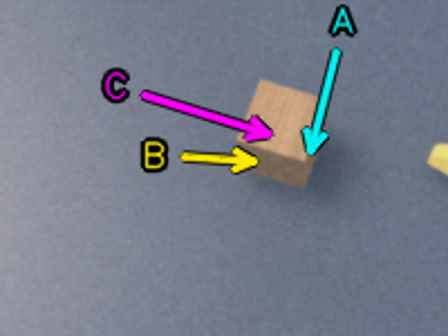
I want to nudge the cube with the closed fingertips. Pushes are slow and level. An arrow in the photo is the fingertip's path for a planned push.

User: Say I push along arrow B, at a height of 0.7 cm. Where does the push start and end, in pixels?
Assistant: From (184, 156) to (253, 161)

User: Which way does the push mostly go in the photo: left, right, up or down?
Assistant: right

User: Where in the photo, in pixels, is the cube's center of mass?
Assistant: (282, 134)

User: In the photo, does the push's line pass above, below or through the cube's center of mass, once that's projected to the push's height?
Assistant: Below it

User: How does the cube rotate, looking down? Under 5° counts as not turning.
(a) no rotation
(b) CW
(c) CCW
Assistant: c
